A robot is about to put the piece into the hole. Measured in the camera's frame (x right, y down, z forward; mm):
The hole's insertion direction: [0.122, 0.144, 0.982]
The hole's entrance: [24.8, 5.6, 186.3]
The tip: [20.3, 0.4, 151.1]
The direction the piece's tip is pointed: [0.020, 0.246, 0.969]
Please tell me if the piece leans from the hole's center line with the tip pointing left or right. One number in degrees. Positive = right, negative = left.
-6
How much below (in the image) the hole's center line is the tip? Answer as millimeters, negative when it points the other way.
0
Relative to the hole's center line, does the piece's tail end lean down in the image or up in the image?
up
